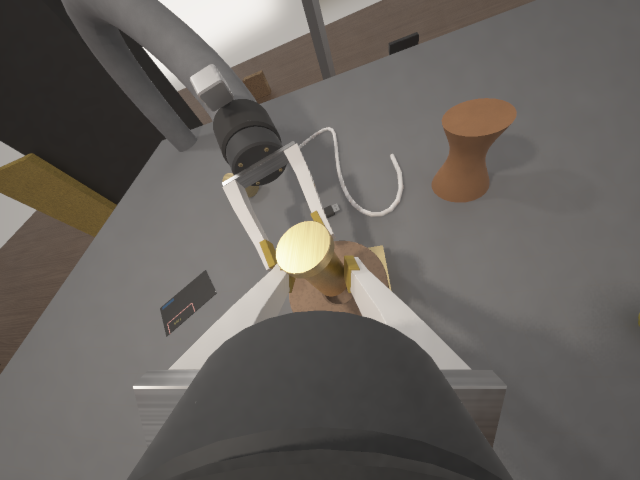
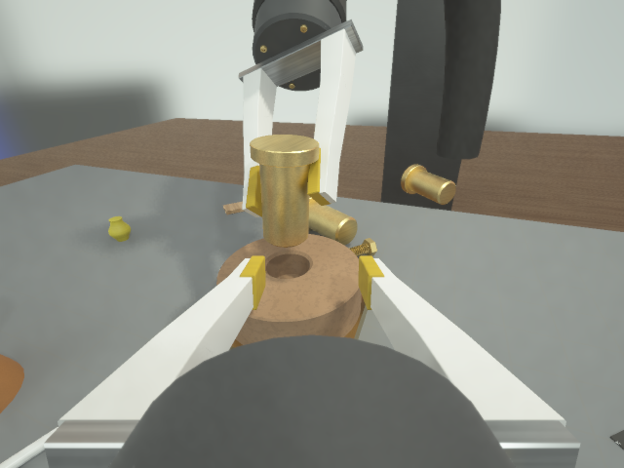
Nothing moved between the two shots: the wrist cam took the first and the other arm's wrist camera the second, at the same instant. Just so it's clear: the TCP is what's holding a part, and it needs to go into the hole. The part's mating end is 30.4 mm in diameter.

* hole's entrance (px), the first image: [338, 287]
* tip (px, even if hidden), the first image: [333, 280]
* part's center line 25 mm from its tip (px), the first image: [323, 268]
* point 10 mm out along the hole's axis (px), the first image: [336, 283]
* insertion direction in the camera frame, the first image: [0.31, 0.52, 0.79]
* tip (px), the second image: [286, 236]
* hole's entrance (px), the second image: [287, 263]
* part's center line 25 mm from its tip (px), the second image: [285, 203]
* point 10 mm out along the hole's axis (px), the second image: [286, 251]
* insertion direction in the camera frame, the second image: [0.03, 0.87, 0.49]
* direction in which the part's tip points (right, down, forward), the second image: [-0.03, 0.86, 0.51]
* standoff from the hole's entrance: 21.2 mm
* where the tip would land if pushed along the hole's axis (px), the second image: [288, 262]
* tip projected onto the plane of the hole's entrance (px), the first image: [339, 288]

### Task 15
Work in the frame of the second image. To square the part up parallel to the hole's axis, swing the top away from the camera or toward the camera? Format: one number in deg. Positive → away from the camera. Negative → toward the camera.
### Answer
+1

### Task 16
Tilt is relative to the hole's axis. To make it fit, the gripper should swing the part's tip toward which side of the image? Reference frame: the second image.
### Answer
Right

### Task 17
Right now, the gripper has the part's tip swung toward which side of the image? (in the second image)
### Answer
Left

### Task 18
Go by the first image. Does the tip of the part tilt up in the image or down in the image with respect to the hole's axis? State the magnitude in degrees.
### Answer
0°
